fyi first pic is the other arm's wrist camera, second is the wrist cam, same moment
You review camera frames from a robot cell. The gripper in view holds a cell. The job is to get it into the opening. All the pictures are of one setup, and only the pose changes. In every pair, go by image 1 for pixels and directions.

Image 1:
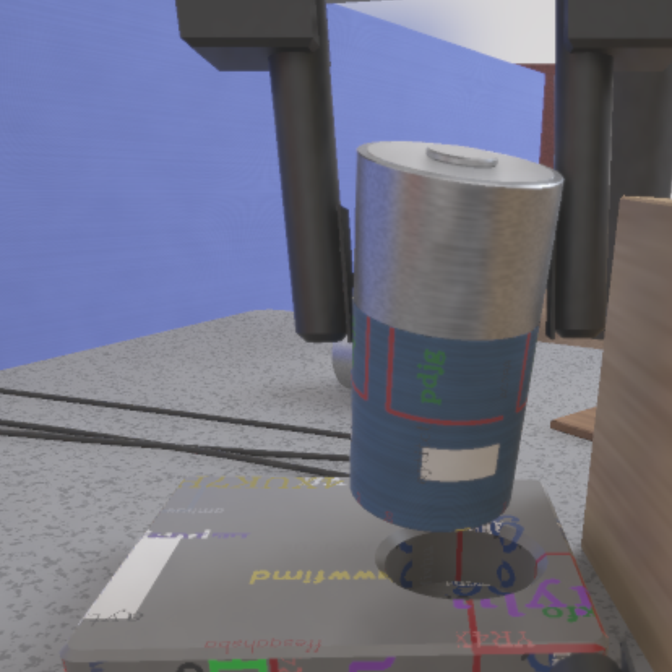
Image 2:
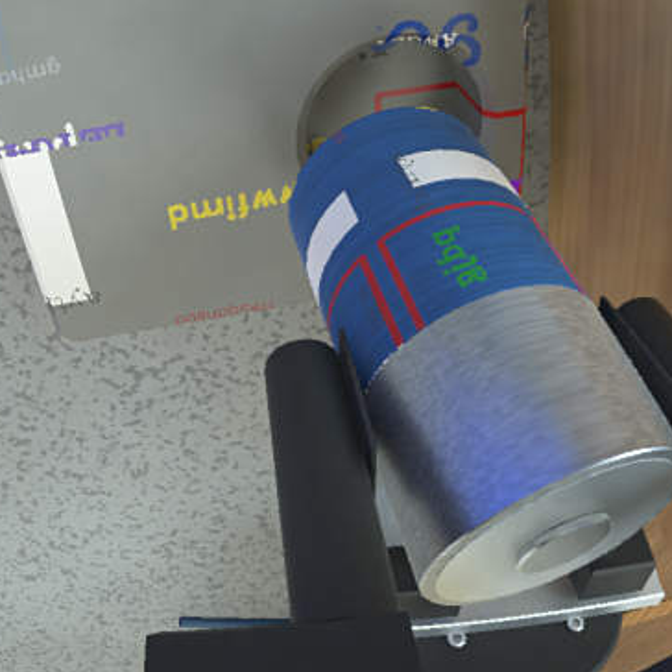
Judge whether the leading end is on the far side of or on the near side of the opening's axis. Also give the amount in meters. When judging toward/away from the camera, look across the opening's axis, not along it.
0.0019 m to the near side
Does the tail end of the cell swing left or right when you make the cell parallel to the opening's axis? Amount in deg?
4° left

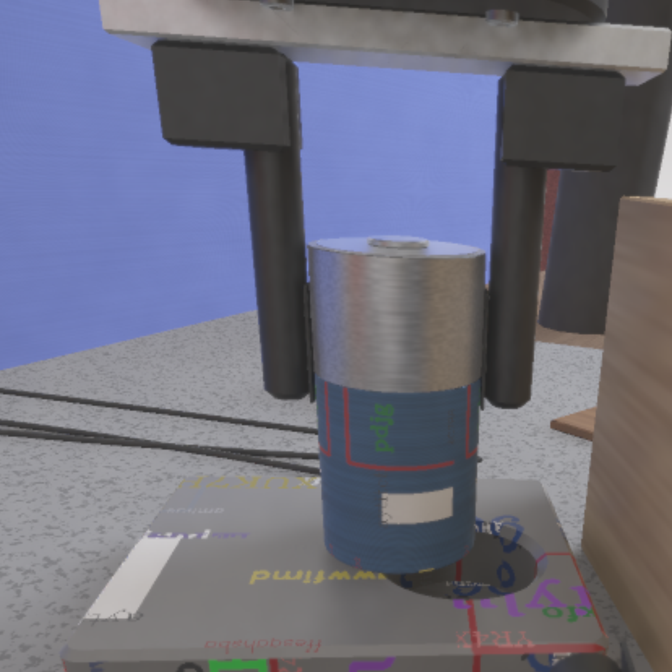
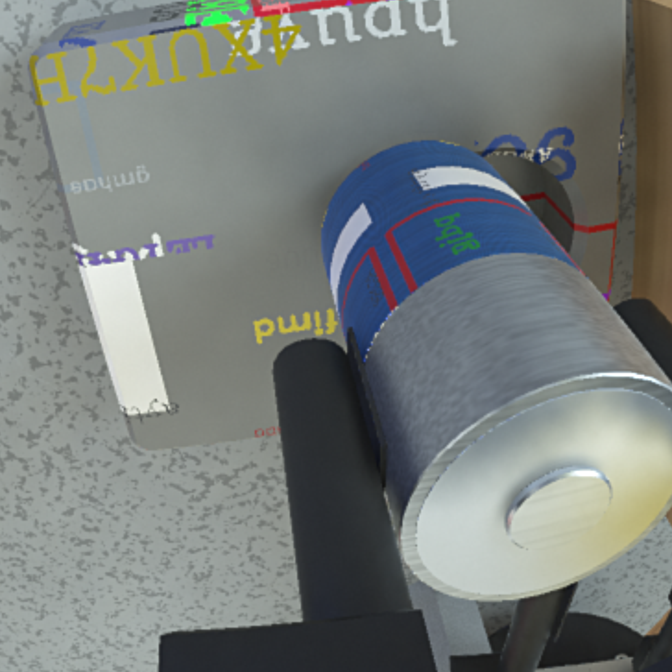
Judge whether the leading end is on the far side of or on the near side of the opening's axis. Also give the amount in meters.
0.0056 m to the far side
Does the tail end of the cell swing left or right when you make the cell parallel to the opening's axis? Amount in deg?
0°

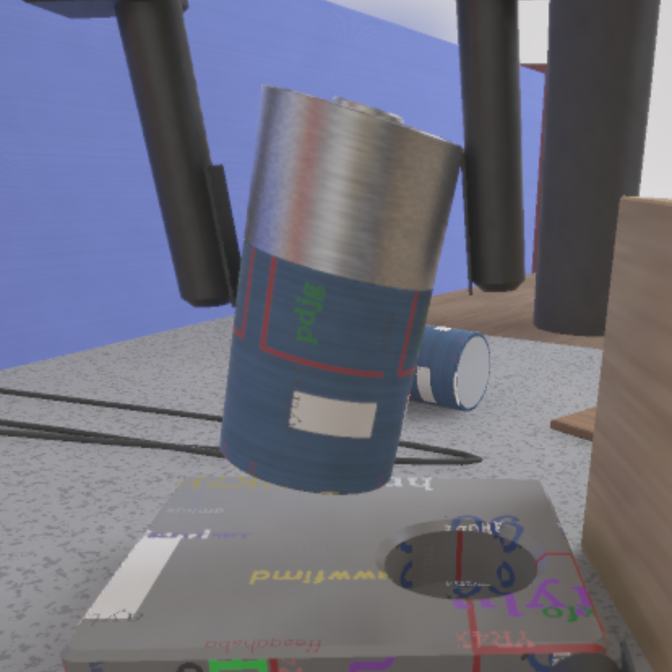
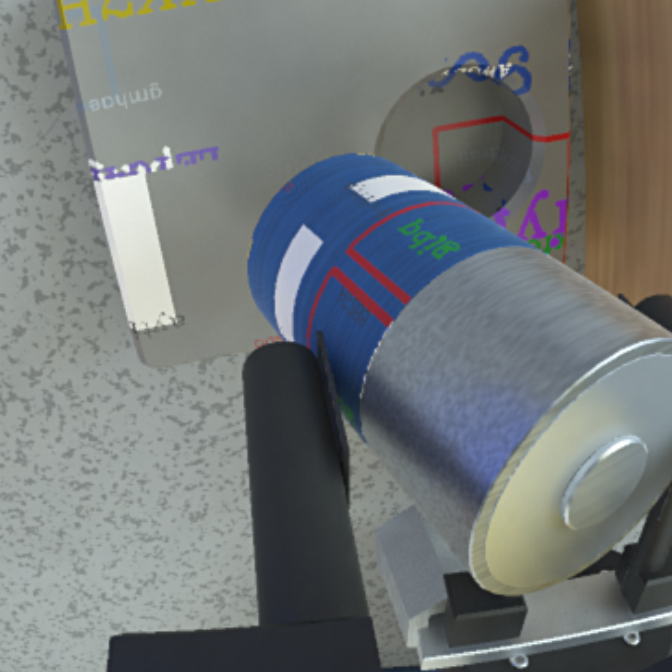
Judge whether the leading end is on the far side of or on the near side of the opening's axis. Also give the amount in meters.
0.0013 m to the near side
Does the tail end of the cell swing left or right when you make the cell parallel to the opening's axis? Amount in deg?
12° left
